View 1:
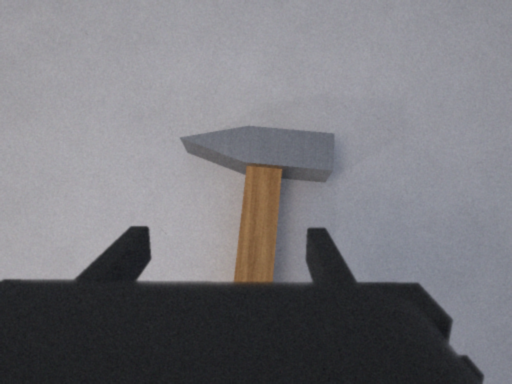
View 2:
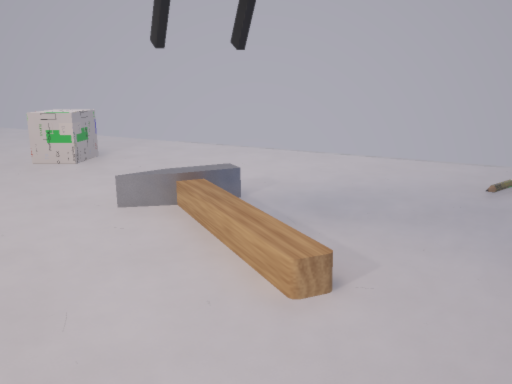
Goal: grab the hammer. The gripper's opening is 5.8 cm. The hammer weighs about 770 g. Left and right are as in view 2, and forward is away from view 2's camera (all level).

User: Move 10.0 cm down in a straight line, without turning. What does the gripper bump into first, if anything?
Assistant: Nothing
